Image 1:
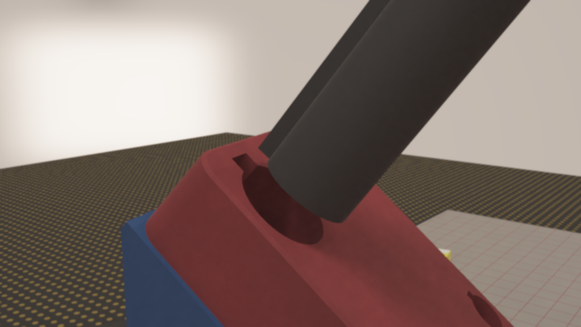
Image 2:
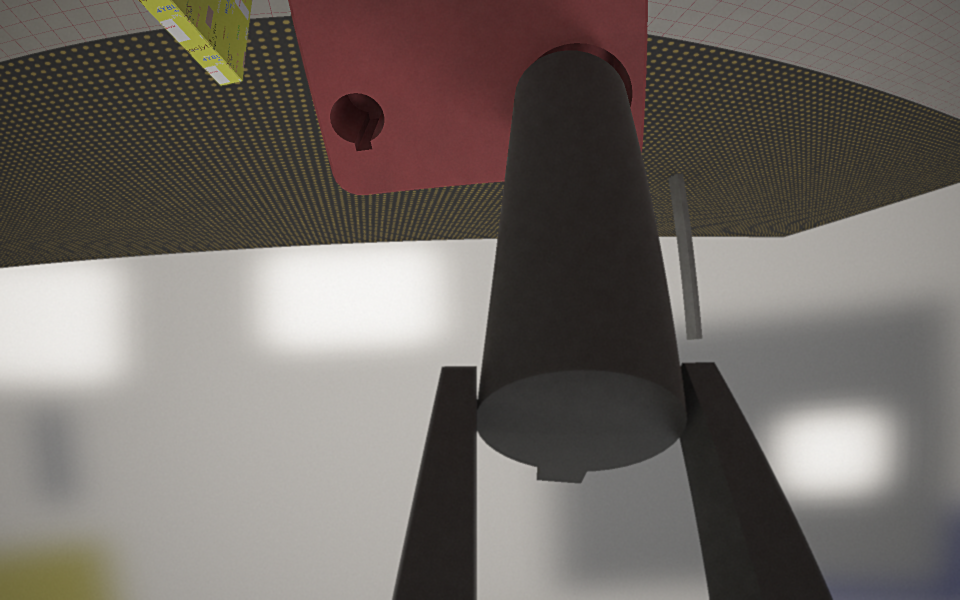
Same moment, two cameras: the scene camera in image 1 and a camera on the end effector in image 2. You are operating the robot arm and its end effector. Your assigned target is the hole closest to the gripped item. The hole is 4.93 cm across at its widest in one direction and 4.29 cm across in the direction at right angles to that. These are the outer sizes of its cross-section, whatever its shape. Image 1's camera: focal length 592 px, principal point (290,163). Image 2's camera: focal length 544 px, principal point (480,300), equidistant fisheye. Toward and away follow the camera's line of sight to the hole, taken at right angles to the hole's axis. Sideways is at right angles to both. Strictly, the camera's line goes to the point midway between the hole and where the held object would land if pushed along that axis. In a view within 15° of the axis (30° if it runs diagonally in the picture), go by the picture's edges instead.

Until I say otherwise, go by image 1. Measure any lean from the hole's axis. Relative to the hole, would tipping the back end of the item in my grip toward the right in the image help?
Yes
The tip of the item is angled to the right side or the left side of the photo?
It is angled to the right side.
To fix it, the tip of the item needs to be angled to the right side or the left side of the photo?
It needs to be angled to the left side.
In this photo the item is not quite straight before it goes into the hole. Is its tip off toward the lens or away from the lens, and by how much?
Toward the lens, 7°
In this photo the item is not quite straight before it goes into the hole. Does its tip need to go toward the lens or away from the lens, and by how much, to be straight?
Away from the lens, 7°
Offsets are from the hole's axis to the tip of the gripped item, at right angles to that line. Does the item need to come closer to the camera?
Yes.
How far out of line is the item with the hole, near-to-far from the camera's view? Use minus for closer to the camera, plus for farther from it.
+3.4 mm
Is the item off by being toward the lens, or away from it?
Away from the lens, 3.4 mm.
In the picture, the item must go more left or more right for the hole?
More left
